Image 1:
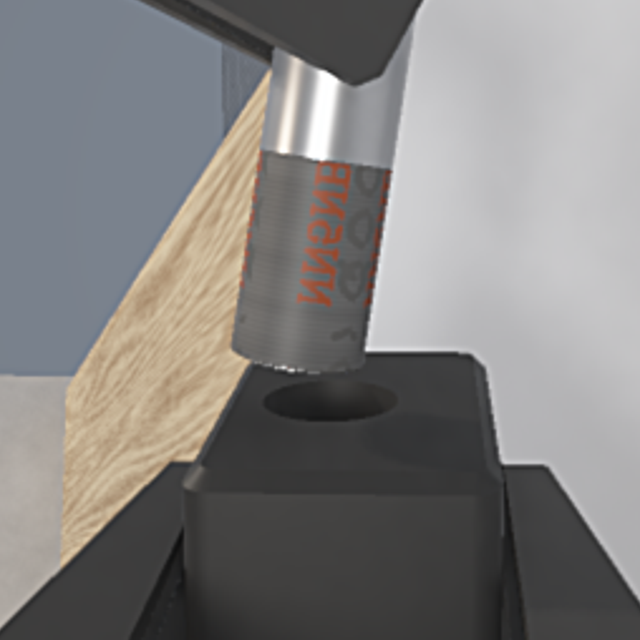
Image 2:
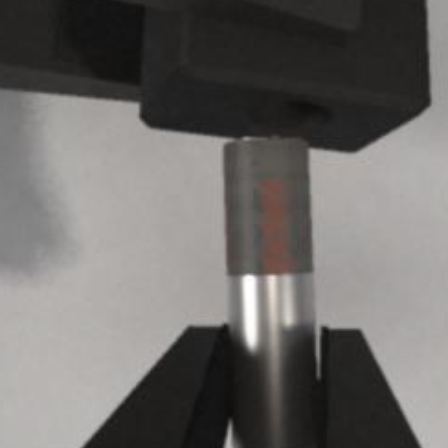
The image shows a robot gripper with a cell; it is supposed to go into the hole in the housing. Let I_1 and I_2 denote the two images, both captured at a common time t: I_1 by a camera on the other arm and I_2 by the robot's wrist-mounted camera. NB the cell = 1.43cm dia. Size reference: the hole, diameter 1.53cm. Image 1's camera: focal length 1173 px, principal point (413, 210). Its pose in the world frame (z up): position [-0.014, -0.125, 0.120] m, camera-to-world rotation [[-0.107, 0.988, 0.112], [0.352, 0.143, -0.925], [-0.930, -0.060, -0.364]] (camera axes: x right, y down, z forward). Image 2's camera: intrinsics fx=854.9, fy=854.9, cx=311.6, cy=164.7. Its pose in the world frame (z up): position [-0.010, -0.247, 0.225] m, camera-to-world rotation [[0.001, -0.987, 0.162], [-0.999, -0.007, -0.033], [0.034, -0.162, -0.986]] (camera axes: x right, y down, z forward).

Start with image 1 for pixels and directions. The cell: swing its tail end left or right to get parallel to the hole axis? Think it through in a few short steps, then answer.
Tip at (296, 358)
20 mm back along its center line: (324, 175)
If it were straight, that would be at (294, 174)
The difference has a component of 29.5 px right
At about 9.52 px/mm, that's 29.5 / 9.52 = 3.1 mm
Its tail end leans asin(3.1 / 20) = 9° that way, so its tip points left
So: left
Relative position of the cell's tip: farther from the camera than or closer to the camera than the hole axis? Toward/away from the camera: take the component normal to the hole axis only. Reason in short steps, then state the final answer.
Image 1: tip at (296, 358), hole at (330, 399)
Image 2: tip at (265, 142), hole at (290, 116)
Let g be the gap along the axis, d the offset away from image 1's camera, and s the offset to the right in image 1
s ≈ -3.7 mm
In image 1 it looks 4.4 mm out along the axis: 0.95 g + 0.31 d = 4.4
In image 2 it looks -4.1 mm across the axis (right is positive): 0.96 d - 0.28 s = -4.1
Solving: g = 6.4 mm, d = -5.4 mm
So: closer
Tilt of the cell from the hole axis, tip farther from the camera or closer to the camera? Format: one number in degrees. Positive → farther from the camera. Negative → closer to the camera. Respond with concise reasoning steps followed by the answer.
If it were straight, the cell would be seen about 74° from end-on
It's seen about 79° from end-on
Its tail end leans 79 - 74 = 5° farther from the camera, so its tip points closer to the camera
So: -5
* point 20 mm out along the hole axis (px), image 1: (329, 225)
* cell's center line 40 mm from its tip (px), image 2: (274, 387)
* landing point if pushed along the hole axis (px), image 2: (266, 106)
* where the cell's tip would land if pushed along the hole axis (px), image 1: (297, 415)
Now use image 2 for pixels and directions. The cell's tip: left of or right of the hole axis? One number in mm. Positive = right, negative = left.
-4.2
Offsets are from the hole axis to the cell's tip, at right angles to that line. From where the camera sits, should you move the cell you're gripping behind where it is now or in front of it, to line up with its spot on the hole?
Behind
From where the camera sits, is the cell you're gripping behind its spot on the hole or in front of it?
In front
